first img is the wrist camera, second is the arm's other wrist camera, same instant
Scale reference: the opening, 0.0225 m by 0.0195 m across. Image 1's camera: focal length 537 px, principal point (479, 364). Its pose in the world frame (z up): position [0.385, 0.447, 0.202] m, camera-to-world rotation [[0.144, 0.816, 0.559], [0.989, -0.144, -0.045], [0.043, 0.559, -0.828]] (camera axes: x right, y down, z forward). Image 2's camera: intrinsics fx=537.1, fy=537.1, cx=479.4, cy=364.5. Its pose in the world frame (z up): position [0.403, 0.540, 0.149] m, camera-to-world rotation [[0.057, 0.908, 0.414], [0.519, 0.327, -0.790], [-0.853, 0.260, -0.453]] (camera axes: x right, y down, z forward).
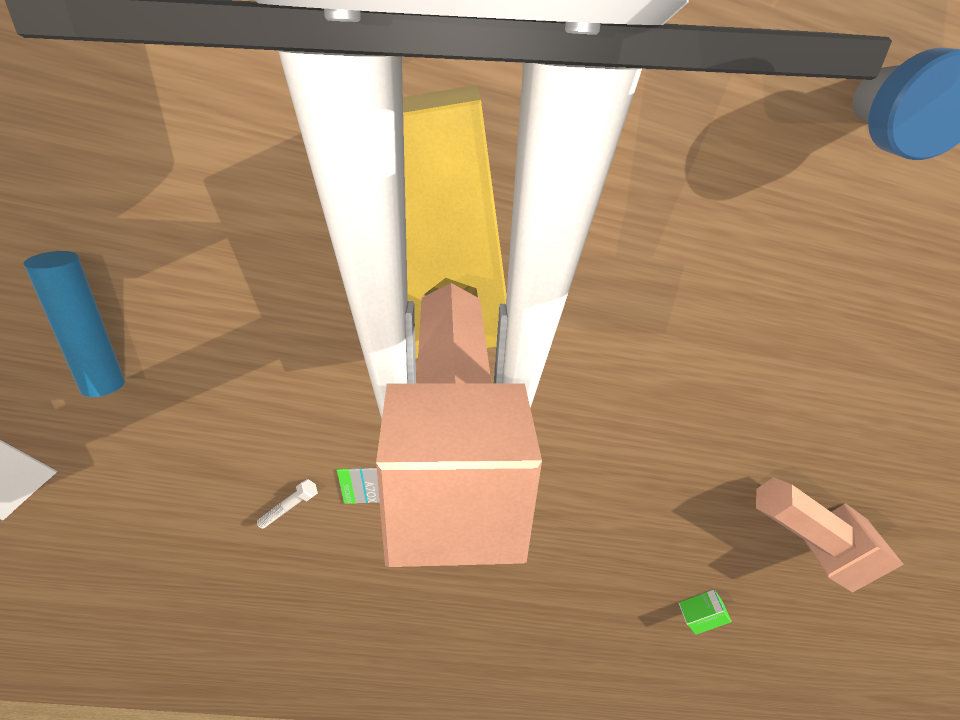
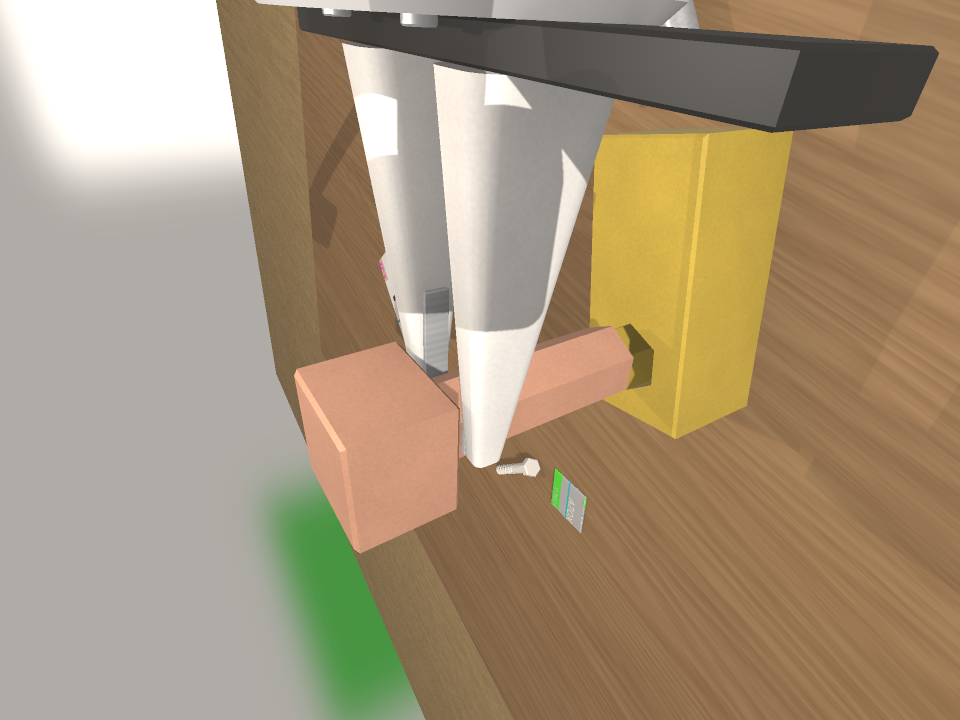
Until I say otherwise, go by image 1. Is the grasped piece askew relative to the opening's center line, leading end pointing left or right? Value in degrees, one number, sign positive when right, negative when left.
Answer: -1

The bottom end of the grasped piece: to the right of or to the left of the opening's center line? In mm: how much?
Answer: 0.3 mm left

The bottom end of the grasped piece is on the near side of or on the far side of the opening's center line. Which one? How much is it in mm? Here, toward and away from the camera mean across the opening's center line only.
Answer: 2.5 mm to the near side

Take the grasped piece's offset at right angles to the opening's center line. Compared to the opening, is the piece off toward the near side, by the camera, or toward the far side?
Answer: Toward the near side, 2.5 mm.

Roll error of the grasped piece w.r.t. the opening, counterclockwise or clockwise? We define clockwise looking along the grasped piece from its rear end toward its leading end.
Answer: clockwise
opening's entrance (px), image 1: (451, 306)
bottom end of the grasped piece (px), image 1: (450, 313)
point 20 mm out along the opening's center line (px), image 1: (451, 336)
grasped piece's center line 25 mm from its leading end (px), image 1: (452, 354)
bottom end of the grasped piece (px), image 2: (606, 357)
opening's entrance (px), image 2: (628, 357)
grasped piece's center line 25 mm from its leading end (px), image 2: (540, 382)
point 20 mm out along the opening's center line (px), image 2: (578, 375)
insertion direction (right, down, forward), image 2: [0.85, -0.26, 0.45]
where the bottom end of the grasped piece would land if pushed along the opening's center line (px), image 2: (629, 350)
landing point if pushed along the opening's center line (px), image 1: (450, 300)

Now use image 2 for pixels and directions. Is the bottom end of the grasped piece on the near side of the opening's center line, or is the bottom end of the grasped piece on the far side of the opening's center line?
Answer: near side

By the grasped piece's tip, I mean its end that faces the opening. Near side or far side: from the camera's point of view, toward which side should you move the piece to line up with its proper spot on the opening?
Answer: Far side
